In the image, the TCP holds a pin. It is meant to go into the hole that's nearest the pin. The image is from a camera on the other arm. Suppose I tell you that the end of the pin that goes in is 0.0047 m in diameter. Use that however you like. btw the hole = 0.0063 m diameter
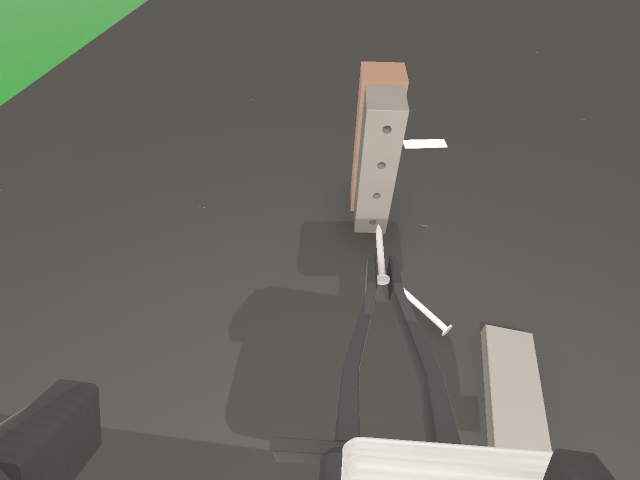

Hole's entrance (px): (376, 196)
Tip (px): (378, 224)
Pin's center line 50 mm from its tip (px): (382, 277)
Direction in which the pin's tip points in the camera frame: [0.06, -0.74, 0.68]
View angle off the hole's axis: 41°
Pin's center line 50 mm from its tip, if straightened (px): (381, 278)
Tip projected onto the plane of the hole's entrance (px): (376, 198)
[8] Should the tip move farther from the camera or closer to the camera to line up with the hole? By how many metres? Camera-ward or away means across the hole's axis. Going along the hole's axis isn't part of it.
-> Closer, 0.0030 m
